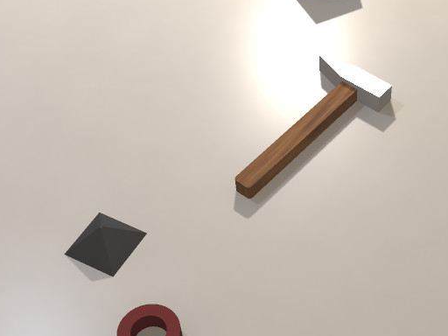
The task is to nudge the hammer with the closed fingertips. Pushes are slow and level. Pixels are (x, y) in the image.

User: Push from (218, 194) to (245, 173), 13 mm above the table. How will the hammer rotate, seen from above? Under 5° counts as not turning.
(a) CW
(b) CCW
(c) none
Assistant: c
